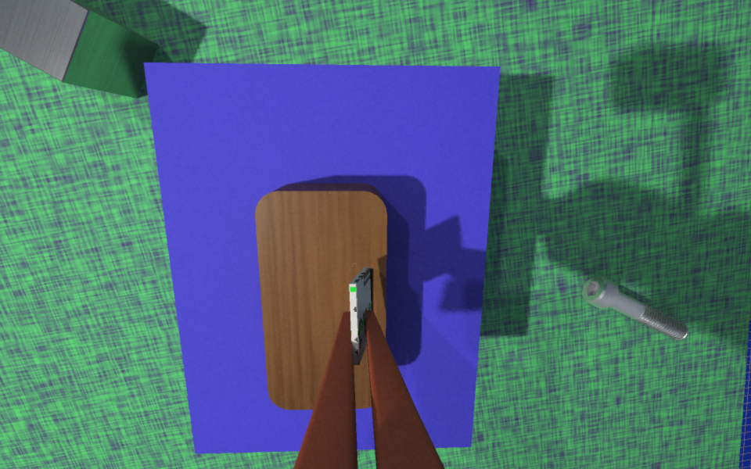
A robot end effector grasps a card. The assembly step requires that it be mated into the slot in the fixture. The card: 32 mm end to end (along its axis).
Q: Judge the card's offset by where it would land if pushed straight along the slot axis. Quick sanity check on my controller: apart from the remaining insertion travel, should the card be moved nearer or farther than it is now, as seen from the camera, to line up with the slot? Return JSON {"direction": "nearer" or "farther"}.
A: {"direction": "farther"}
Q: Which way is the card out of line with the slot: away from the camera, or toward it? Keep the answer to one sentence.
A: It is out of line toward the camera.
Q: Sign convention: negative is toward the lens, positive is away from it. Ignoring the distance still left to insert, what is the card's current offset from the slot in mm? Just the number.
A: -4
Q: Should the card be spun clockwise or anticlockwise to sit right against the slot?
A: clockwise
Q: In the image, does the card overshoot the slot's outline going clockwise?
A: No.
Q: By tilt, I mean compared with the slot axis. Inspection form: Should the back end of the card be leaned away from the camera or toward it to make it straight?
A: The back end should be leaned 10° away from the camera.
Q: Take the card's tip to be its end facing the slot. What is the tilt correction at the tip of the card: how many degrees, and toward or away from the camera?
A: 10° toward the camera
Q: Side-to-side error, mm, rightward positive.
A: -1 mm
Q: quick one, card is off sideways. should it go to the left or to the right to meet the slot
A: to the right
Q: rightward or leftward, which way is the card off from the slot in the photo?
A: leftward
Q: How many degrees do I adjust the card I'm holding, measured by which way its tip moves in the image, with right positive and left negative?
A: -8°
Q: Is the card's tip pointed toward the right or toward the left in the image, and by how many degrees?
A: Toward the right, 8°
